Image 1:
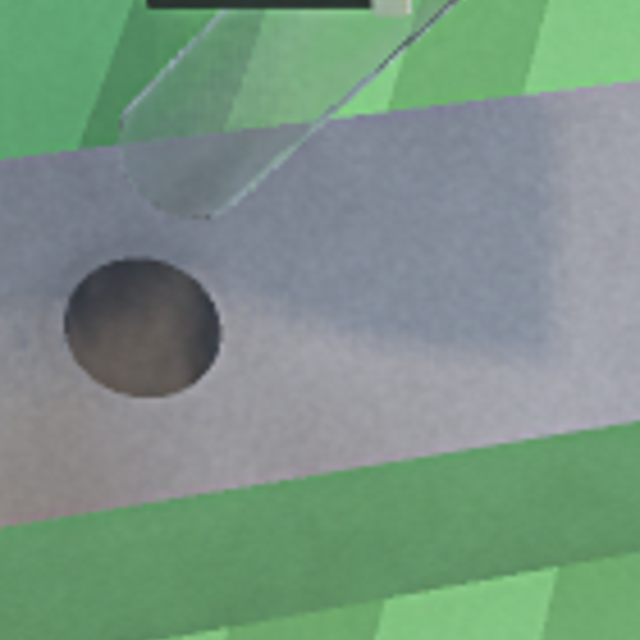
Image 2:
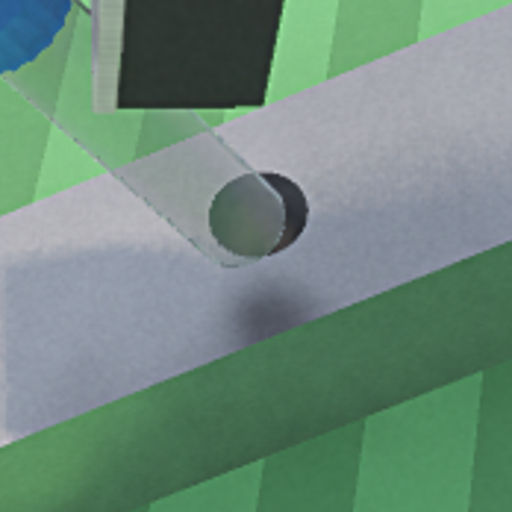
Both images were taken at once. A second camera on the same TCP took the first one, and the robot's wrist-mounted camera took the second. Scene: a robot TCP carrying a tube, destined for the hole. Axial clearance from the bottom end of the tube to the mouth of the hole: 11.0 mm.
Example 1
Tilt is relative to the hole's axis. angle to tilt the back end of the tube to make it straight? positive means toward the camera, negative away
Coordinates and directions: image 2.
+3.4°
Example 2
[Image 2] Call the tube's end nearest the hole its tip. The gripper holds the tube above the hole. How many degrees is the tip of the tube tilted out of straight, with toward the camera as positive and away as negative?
+3.4°
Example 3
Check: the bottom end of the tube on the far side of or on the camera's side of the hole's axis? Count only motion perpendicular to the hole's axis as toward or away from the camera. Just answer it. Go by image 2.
Camera's side
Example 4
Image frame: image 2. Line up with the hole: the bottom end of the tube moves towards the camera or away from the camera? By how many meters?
Away, 0.0082 m
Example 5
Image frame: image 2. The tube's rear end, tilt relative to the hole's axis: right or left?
Left
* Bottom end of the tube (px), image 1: (176, 159)
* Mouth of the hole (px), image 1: (143, 327)
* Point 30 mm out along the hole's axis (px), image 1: (208, 119)
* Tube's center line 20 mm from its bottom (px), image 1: (311, 30)
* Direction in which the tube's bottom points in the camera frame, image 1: [-0.53, 0.44, 0.73]
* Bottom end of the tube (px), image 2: (245, 228)
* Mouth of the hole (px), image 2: (257, 214)
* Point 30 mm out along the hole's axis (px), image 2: (215, 71)
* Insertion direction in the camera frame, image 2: [0.29, 0.51, 0.81]
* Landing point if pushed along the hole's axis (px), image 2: (260, 274)
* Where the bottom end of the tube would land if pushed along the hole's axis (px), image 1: (154, 232)
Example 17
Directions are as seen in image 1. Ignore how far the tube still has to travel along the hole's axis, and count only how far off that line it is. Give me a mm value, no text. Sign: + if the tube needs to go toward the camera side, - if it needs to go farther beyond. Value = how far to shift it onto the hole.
8.3
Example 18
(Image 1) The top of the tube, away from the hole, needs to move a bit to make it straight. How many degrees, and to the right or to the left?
18.4° to the left
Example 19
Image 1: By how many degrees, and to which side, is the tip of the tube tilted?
18.4° to the left
